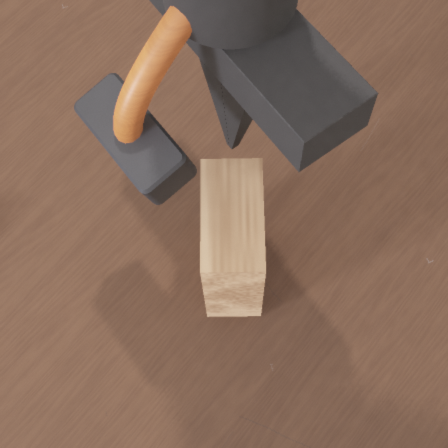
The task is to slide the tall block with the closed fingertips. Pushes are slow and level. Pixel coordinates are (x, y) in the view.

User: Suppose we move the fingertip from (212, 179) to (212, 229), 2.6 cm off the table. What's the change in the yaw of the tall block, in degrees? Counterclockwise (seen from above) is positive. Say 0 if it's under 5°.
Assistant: 15

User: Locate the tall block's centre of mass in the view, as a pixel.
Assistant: (232, 243)
